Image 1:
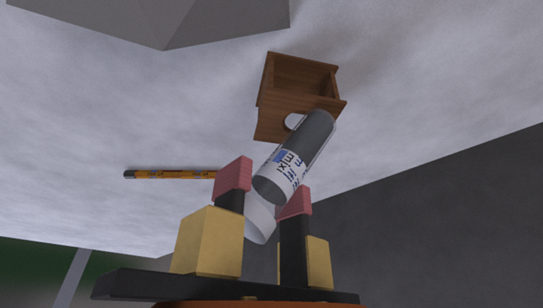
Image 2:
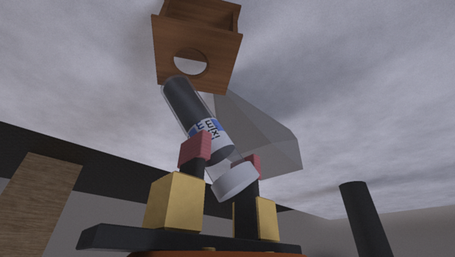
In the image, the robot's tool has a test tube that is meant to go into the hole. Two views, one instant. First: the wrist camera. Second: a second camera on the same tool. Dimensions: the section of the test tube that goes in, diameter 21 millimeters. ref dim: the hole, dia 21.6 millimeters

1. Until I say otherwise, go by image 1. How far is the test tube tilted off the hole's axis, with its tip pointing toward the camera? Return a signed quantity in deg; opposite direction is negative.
-14

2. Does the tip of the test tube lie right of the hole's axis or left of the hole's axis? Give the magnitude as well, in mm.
13.1 mm right

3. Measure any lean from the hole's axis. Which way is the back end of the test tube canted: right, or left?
It's canted left.

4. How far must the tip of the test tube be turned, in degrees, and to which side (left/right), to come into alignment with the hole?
30 degrees, left

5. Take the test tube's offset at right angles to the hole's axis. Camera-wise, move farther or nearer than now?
Farther

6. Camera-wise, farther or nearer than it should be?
Nearer
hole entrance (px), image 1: x=300, y=123
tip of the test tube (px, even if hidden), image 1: x=321, y=121
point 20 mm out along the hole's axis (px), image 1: x=302, y=147
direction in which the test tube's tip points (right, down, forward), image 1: [0.54, -0.64, 0.55]
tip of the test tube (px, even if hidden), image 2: x=174, y=85
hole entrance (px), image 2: x=189, y=64
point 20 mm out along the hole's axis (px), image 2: x=186, y=85
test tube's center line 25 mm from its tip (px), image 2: x=191, y=112
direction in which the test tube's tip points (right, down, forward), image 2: [-0.53, -0.75, 0.40]
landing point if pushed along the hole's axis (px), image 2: x=176, y=77
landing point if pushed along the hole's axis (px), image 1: x=319, y=112
